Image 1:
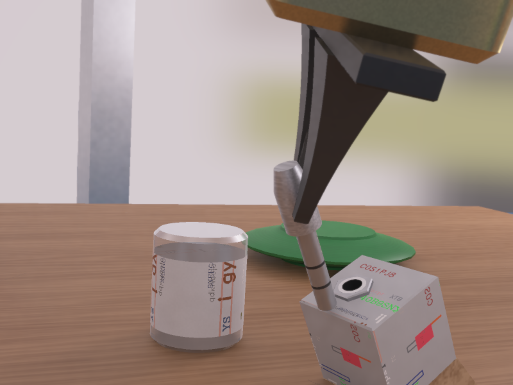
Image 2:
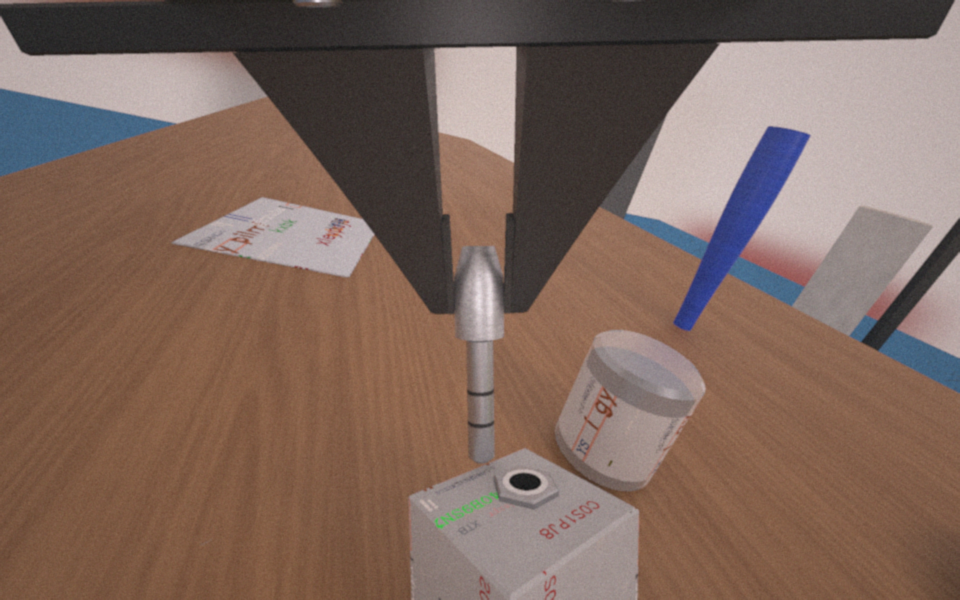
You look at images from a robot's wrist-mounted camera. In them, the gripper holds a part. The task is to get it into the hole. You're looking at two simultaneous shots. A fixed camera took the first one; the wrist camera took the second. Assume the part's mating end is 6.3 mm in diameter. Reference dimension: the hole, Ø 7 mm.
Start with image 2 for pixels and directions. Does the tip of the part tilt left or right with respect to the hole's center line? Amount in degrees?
0.0°
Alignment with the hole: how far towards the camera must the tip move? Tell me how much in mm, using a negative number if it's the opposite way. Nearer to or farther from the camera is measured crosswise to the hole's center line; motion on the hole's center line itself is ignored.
+9.0
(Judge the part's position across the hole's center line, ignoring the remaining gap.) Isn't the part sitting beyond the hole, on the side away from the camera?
Yes
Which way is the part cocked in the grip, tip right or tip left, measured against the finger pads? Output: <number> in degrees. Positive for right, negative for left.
0.0
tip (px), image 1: (328,307)
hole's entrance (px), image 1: (352,285)
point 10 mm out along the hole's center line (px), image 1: (345,259)
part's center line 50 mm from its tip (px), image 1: (286,168)
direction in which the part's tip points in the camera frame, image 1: [0.29, 0.89, 0.36]
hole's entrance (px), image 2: (525,481)
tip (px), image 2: (481,458)
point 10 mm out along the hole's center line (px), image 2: (524,436)
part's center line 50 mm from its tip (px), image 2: (478,249)
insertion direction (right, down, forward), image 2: [0.02, 1.00, 0.09]
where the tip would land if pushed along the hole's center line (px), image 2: (481,459)
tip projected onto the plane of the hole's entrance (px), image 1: (328,307)
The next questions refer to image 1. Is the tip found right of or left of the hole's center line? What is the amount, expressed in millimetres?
left, 9.6 mm
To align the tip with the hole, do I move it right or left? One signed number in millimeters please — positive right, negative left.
+9.6
